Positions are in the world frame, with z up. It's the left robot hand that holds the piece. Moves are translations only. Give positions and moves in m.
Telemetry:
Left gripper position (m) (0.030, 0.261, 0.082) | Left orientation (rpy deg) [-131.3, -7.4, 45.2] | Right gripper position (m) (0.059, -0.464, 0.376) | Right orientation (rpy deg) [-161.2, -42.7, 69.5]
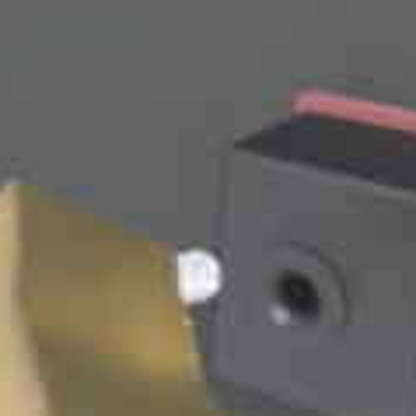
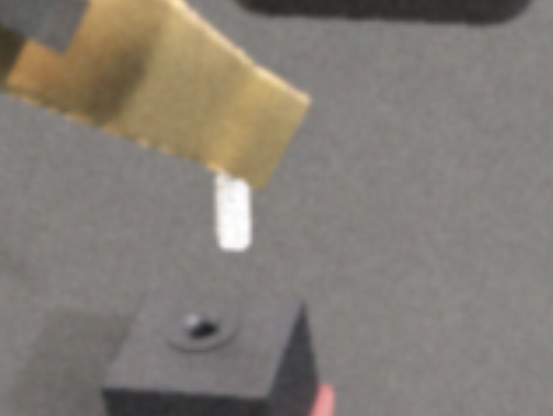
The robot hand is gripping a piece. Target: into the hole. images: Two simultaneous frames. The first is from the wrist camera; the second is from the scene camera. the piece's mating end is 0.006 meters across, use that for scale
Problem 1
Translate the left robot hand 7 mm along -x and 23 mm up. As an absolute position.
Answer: (0.023, 0.261, 0.105)
